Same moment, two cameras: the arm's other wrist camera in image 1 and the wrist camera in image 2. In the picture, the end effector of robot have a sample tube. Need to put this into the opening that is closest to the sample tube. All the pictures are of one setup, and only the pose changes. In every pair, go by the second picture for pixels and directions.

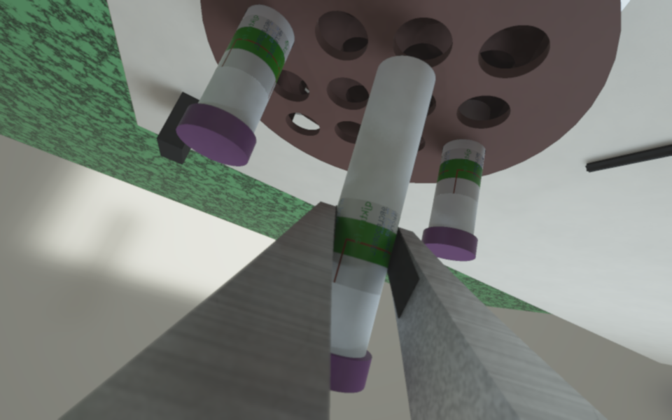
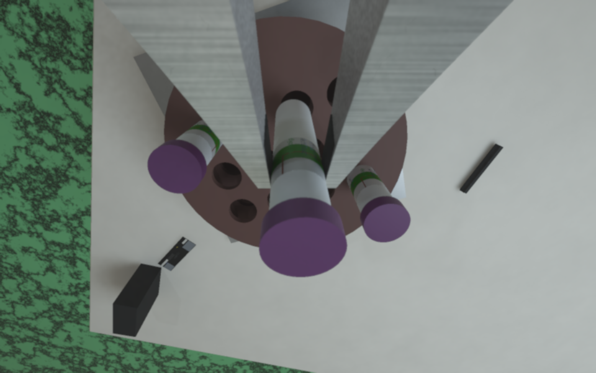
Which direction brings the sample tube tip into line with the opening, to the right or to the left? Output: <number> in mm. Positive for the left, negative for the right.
-3.0
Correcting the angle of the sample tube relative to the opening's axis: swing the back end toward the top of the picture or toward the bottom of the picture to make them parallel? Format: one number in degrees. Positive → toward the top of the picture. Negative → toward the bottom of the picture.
9
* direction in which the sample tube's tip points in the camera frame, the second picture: [-0.04, -0.58, 0.81]

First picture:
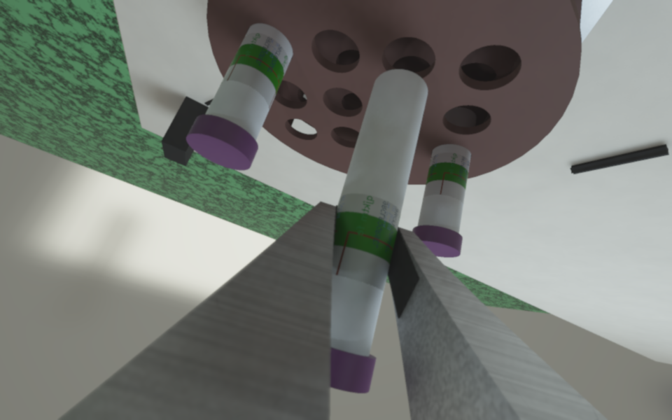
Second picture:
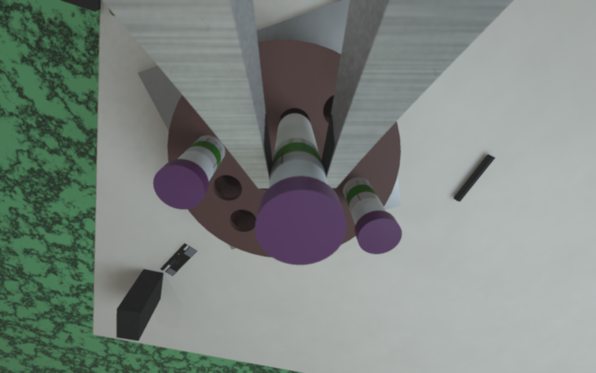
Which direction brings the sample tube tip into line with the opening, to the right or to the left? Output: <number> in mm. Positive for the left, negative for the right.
0.0
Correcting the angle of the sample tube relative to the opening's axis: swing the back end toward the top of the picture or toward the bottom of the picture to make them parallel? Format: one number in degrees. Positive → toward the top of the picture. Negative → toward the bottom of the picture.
0
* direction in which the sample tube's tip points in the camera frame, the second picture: [-0.02, -0.46, 0.89]

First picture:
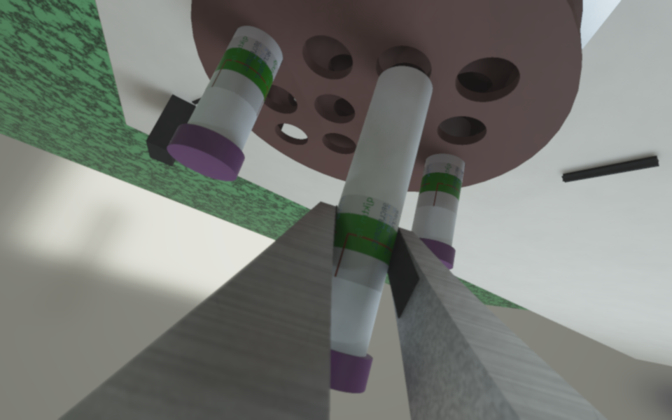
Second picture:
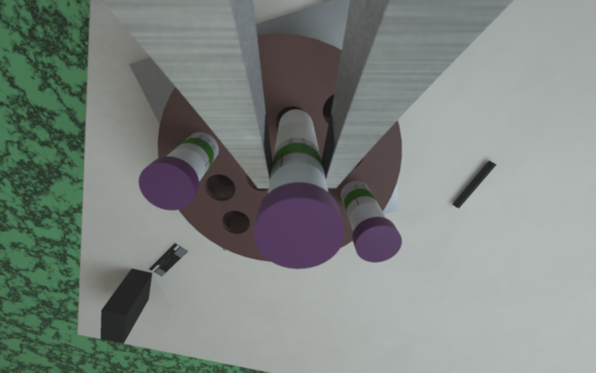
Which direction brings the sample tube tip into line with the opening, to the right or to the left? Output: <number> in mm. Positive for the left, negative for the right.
2.8
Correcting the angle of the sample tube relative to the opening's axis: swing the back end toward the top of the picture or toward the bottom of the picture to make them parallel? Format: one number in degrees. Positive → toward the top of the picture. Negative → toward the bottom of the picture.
2
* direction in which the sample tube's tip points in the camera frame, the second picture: [-0.01, -0.49, 0.87]

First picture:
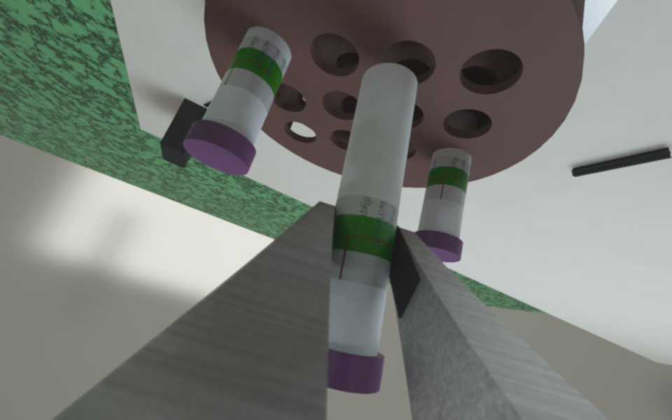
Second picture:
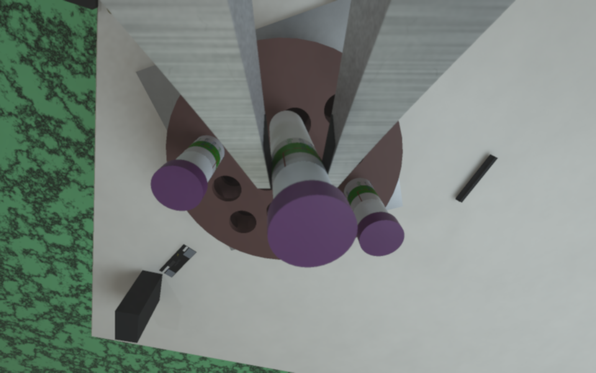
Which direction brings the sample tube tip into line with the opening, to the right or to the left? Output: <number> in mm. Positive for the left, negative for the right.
-6.6
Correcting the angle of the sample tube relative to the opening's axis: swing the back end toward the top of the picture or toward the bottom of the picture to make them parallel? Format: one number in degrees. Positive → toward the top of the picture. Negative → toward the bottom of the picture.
2
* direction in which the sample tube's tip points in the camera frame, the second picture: [-0.11, -0.48, 0.87]

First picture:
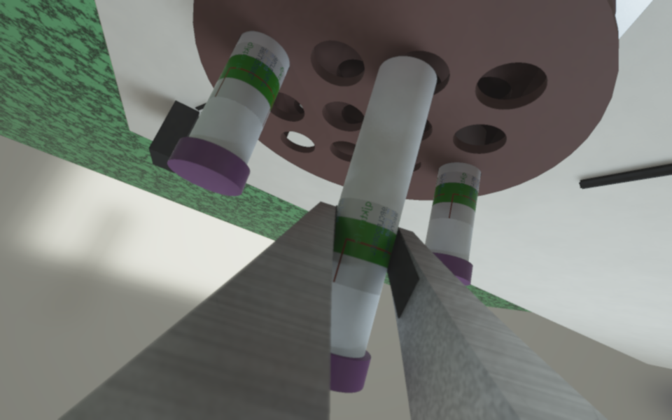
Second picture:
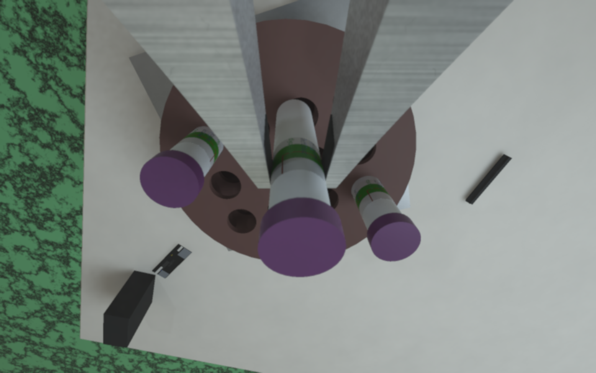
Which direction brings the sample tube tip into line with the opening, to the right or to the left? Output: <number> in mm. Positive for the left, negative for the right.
-5.1
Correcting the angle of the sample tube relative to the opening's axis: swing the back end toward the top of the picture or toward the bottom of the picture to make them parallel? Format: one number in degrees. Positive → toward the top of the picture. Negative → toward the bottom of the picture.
9
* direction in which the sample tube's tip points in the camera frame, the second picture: [-0.03, -0.58, 0.81]
